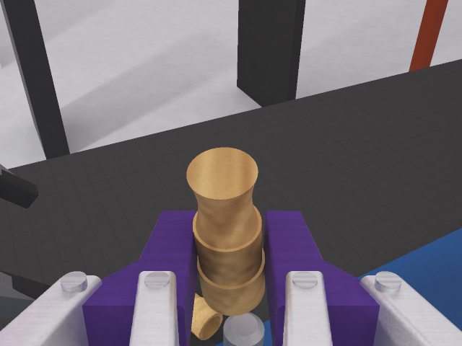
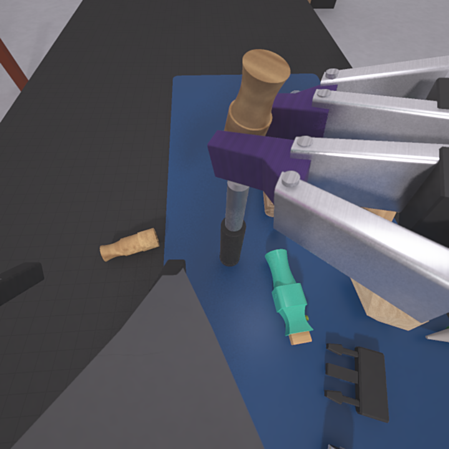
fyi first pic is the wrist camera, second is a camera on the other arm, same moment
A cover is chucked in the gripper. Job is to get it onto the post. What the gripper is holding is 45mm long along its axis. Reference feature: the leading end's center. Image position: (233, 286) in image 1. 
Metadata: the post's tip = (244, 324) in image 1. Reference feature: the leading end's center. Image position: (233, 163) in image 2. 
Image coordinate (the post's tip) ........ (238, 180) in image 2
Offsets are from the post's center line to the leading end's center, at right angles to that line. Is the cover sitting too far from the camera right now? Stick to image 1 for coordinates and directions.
Yes
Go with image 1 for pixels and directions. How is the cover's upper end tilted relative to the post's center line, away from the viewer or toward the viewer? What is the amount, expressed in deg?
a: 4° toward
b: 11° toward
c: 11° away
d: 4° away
b
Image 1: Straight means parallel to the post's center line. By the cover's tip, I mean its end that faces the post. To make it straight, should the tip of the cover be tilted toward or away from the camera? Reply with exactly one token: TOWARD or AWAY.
TOWARD
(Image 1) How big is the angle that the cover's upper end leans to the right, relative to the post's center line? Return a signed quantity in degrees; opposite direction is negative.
-3
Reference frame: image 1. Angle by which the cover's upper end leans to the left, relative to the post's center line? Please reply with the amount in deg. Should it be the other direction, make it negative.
3
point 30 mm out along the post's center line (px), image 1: (247, 248)
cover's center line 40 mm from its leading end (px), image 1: (223, 188)
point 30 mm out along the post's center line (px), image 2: (245, 129)
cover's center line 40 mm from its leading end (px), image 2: (261, 81)
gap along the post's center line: 13.1 mm
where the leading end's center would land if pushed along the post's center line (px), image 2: (232, 182)
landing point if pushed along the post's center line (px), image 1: (232, 317)
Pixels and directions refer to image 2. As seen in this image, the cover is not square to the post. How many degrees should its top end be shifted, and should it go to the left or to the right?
9 degrees, to the left
